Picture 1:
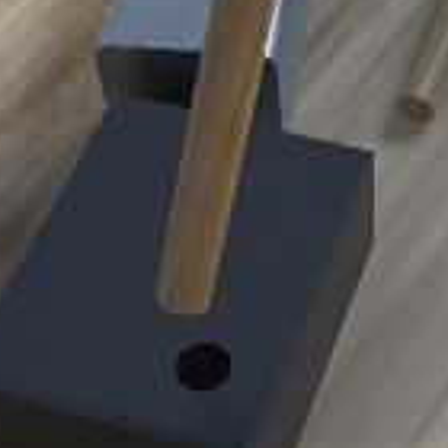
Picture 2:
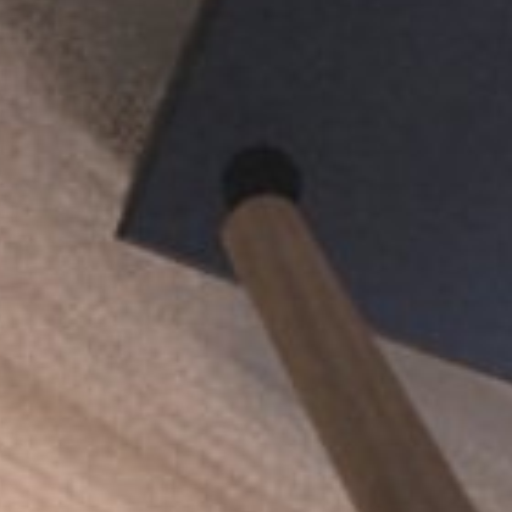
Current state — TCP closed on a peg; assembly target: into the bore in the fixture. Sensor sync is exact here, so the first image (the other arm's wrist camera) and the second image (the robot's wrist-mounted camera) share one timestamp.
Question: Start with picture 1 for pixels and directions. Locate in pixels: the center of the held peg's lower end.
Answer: (182, 297)
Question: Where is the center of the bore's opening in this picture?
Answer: (203, 366)
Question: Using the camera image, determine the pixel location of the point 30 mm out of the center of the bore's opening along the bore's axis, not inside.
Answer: (174, 221)
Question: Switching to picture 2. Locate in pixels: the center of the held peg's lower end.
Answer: (261, 230)
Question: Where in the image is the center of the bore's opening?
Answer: (261, 184)
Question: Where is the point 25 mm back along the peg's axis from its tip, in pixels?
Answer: (376, 440)
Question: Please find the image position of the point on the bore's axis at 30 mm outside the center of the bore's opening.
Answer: (276, 299)
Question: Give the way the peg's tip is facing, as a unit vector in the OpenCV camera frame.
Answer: [-0.30, -0.45, 0.84]
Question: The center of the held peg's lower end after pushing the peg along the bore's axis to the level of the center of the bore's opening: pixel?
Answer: (255, 177)
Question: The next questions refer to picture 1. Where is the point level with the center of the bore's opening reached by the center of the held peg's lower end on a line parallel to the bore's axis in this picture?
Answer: (198, 370)
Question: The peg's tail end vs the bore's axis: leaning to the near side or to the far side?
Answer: Far side
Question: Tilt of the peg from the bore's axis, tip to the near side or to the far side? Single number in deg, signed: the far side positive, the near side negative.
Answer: -13
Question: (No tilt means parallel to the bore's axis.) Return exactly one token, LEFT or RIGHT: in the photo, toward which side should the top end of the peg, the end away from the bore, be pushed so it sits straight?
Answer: LEFT
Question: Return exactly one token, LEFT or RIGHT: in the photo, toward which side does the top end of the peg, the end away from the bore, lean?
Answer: RIGHT
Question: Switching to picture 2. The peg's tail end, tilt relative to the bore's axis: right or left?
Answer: Right
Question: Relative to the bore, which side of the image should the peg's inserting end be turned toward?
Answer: Right
